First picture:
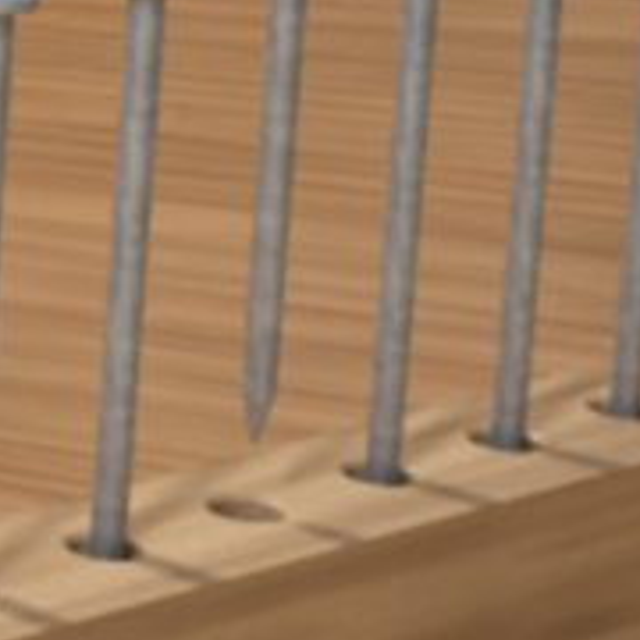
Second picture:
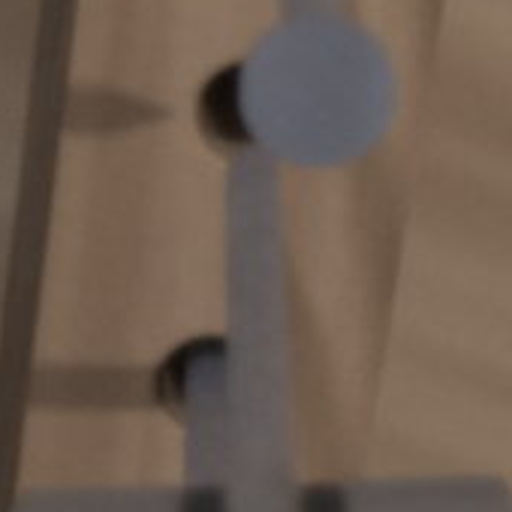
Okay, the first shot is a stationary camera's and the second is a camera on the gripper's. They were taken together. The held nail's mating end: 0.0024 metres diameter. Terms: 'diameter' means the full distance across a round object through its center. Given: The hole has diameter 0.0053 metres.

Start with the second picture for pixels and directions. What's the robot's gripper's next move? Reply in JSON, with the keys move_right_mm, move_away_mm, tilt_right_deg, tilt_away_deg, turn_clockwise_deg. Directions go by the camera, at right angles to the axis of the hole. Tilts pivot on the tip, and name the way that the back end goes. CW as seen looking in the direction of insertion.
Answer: {"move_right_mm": 0.0, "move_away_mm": 0.0, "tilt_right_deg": 0, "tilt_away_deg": 0, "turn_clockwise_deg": 0}
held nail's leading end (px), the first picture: (254, 443)
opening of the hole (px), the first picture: (248, 508)
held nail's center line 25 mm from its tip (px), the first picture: (281, 84)
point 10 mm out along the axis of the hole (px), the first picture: (259, 366)
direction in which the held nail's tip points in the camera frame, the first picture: [-0.06, 0.99, 0.13]
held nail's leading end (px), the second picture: (251, 149)
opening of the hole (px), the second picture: (250, 116)
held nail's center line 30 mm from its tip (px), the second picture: (260, 419)
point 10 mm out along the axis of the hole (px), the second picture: (252, 189)
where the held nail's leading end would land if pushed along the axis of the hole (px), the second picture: (250, 117)
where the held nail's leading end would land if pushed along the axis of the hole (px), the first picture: (249, 508)
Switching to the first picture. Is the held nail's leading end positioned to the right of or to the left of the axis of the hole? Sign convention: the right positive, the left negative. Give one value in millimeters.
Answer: 0.0
